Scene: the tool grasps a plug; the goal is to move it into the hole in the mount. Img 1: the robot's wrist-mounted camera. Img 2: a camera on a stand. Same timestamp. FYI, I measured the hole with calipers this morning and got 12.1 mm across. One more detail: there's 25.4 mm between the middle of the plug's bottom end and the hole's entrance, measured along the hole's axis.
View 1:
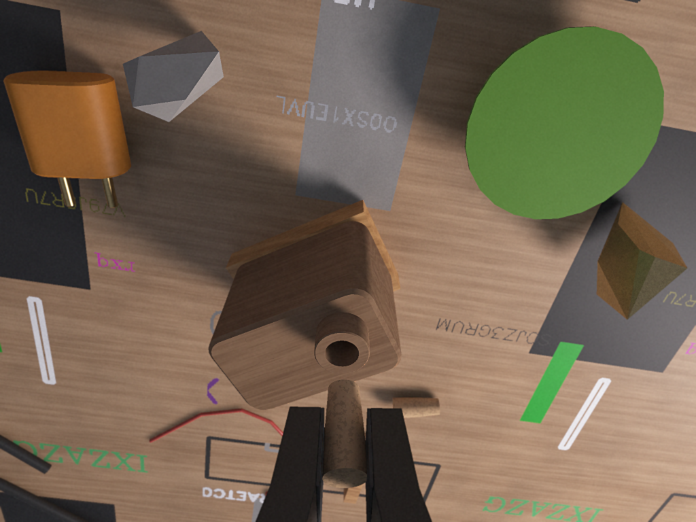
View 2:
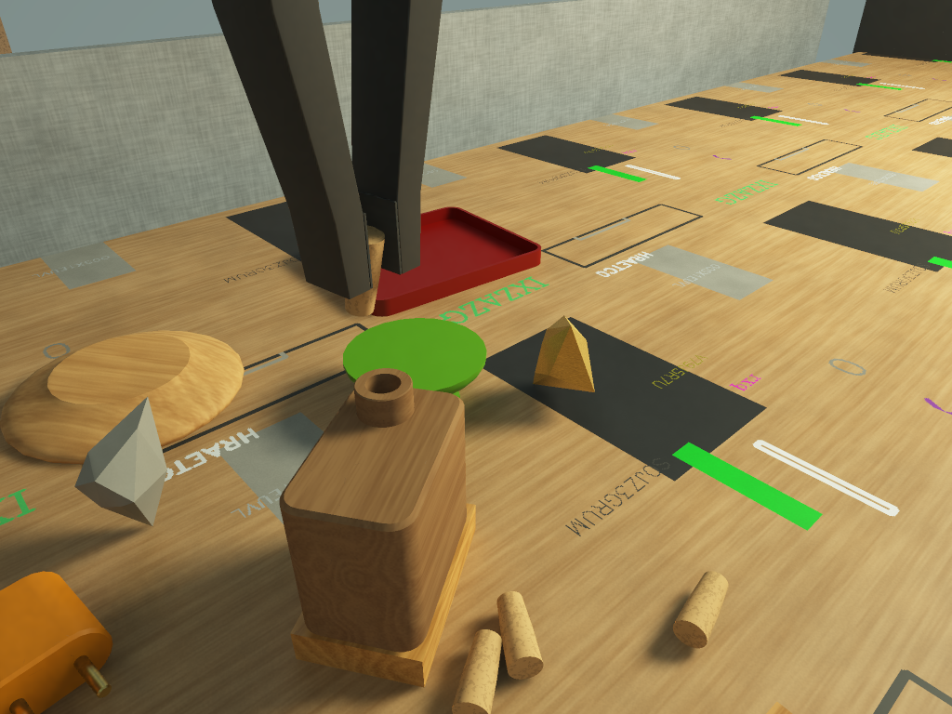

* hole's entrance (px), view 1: x=341, y=353
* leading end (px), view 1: x=343, y=388
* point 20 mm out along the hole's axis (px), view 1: x=340, y=396
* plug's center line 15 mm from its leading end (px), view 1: x=344, y=435
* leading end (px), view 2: x=359, y=308
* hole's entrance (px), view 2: x=383, y=383
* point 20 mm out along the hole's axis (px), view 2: x=378, y=331
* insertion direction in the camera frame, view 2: [0.01, 0.85, 0.53]
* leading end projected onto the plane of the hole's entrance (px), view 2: x=366, y=373
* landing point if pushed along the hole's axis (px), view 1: x=344, y=334

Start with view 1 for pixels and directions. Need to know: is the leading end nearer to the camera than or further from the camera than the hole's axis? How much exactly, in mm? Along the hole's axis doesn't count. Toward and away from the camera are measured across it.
nearer, 9 mm

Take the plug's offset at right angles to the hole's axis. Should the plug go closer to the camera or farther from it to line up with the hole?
Farther

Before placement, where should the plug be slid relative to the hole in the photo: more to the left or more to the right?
It should be slid more to the left.

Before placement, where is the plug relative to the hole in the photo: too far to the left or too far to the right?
It's too far to the right.

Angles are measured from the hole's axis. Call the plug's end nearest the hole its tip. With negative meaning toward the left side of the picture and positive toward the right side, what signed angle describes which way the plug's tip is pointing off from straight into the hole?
-2°

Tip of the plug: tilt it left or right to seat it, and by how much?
Right by 2°

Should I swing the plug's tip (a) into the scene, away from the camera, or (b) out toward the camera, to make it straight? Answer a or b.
a

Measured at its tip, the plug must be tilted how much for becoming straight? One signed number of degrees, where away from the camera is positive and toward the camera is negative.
+11°

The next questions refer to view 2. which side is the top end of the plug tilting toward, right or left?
right
